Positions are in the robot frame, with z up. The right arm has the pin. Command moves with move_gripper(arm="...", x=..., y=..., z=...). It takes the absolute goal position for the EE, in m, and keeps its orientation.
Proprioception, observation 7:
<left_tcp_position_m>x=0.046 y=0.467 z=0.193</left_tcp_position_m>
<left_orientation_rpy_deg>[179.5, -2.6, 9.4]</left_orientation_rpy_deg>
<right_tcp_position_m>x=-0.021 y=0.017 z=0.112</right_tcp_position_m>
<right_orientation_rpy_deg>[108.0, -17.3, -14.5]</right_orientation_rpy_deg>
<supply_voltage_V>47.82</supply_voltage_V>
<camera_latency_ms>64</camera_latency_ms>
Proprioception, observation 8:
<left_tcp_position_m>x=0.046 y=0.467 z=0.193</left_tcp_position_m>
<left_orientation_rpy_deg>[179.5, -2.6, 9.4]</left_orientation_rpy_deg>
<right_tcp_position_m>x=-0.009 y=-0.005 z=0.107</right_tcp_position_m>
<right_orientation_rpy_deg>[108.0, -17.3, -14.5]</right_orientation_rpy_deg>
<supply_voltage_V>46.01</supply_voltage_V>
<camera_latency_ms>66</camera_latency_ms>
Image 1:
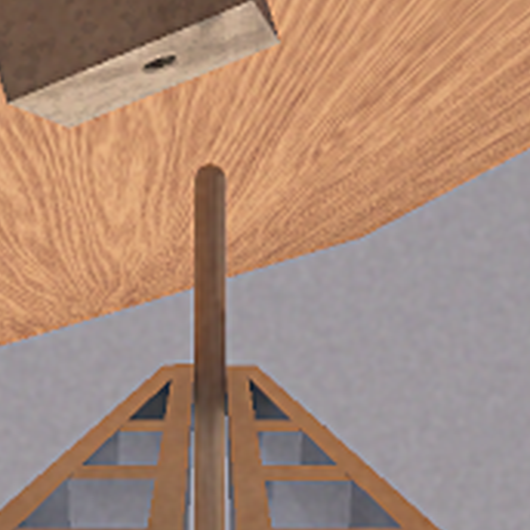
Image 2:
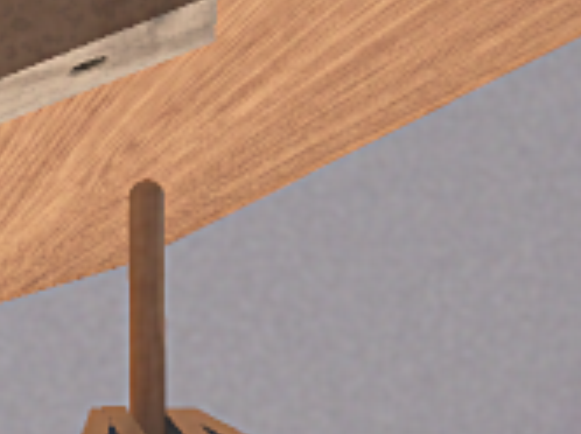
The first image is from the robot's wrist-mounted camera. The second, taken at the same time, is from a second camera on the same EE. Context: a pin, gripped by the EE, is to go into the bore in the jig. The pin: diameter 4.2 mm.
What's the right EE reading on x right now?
-0.009 m
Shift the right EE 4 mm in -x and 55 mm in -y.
move_gripper(arm="right", x=-0.013, y=-0.060, z=0.107)
